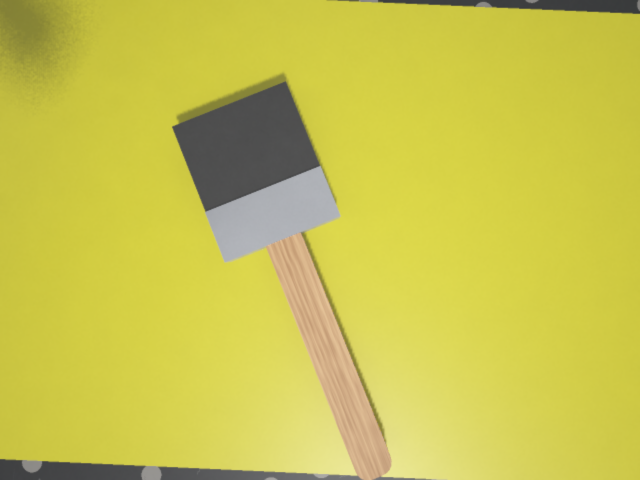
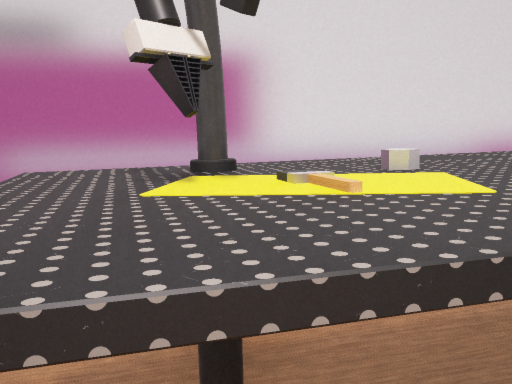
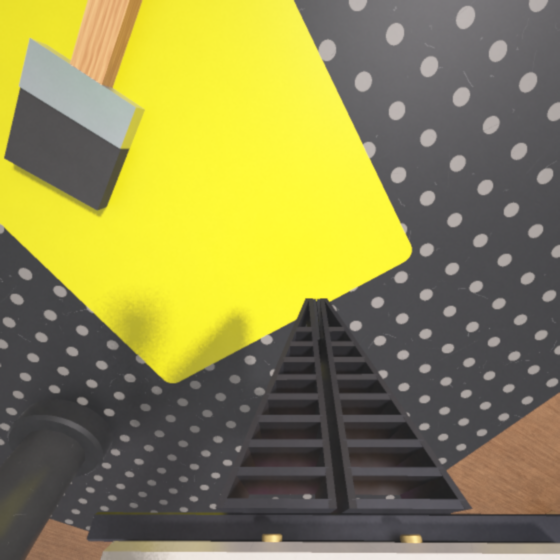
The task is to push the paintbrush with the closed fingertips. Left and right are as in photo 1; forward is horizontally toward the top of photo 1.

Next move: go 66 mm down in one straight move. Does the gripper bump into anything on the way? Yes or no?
No
